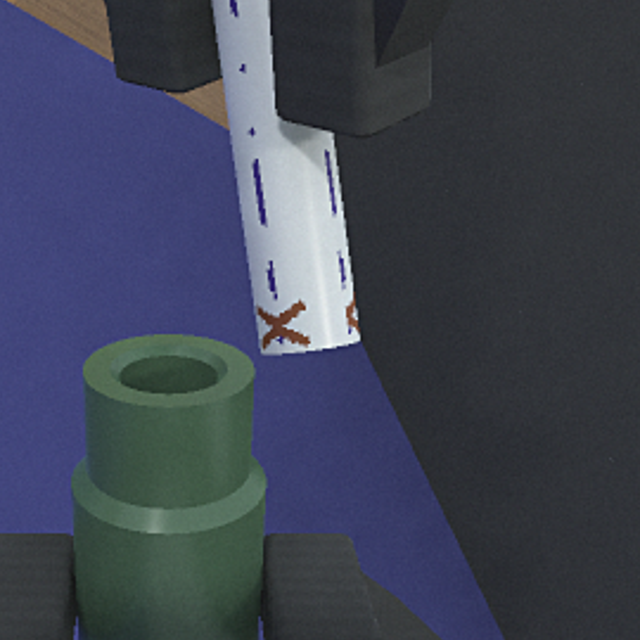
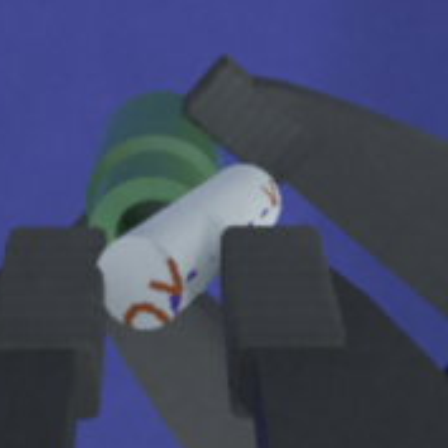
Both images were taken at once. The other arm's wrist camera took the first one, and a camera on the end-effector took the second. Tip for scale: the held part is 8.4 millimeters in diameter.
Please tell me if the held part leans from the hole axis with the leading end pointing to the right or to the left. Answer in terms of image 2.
Right
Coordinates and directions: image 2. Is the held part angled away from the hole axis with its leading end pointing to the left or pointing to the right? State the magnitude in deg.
Right, 20 degrees
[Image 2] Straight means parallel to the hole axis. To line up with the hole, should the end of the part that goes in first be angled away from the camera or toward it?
toward
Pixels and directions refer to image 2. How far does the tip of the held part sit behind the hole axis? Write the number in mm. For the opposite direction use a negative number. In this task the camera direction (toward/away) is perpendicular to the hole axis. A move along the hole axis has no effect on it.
-6.4
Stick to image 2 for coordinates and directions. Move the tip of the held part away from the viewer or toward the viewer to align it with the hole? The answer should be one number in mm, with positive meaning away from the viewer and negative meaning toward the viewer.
6.4
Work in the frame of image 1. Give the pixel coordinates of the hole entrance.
[168, 367]
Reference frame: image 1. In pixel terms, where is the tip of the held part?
[310, 346]
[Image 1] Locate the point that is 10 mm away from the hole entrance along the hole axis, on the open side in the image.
[168, 262]
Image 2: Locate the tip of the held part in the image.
[245, 200]
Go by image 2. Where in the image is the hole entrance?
[151, 237]
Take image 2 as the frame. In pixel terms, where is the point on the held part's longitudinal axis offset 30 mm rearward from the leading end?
[142, 280]
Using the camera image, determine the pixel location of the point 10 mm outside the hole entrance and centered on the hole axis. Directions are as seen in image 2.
[148, 273]
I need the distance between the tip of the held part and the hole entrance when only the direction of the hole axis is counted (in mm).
4.0 mm
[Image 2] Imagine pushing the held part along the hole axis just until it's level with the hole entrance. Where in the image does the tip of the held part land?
[243, 187]
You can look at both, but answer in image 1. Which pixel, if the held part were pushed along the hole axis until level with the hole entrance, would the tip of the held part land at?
[307, 388]
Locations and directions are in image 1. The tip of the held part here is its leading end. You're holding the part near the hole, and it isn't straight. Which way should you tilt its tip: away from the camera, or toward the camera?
away
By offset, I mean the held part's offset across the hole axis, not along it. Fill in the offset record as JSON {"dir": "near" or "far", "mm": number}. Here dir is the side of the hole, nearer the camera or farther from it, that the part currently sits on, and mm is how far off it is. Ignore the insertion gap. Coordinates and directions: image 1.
{"dir": "near", "mm": 3.3}
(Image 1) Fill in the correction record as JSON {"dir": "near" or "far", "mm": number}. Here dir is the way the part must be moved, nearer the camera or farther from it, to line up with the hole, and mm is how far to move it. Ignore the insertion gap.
{"dir": "far", "mm": 3.3}
